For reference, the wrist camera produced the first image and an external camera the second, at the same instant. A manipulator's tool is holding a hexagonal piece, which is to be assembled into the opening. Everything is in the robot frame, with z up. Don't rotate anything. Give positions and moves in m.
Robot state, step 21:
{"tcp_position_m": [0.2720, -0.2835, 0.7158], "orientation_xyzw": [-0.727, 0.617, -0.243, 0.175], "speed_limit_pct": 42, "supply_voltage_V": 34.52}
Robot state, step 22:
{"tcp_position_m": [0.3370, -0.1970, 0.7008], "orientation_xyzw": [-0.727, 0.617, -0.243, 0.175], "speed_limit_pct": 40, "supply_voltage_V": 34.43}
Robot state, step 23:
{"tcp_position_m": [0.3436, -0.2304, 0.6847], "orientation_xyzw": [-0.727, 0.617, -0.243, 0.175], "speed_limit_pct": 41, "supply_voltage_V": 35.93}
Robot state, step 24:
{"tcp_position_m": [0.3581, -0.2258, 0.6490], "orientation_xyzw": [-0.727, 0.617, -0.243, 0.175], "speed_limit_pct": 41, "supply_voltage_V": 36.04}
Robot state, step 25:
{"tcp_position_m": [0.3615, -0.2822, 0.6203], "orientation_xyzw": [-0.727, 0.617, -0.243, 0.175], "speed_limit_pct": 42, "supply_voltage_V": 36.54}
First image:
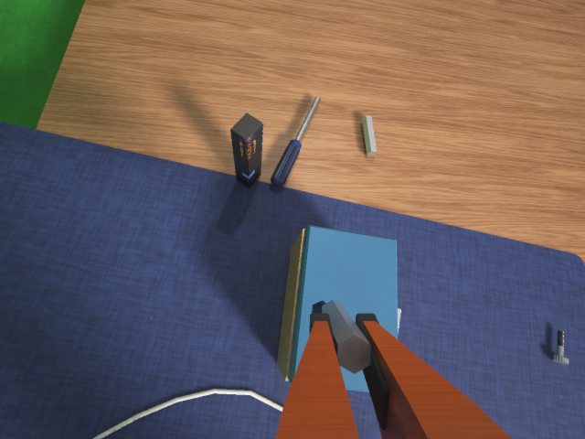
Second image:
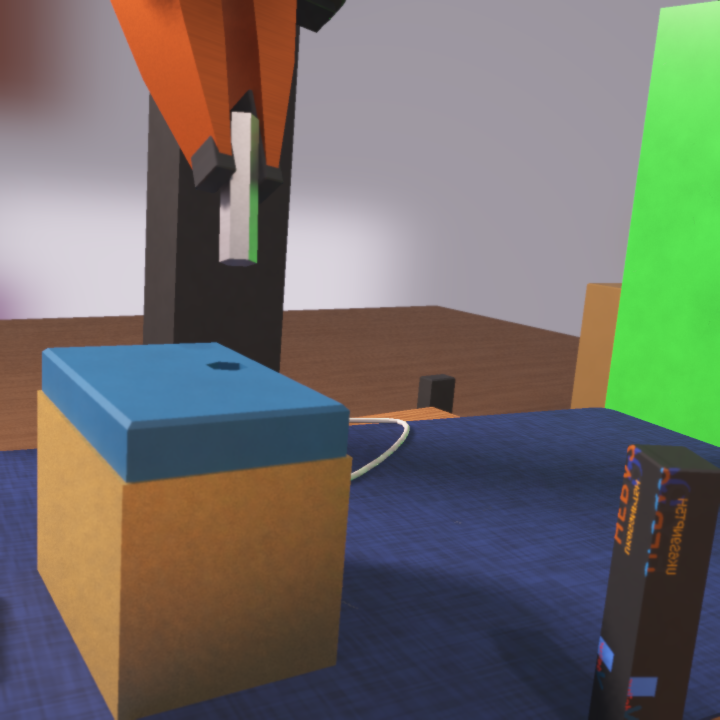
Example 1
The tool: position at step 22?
[0.3370, -0.1970, 0.7008]
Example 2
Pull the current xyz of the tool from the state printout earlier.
[0.3615, -0.2822, 0.6203]
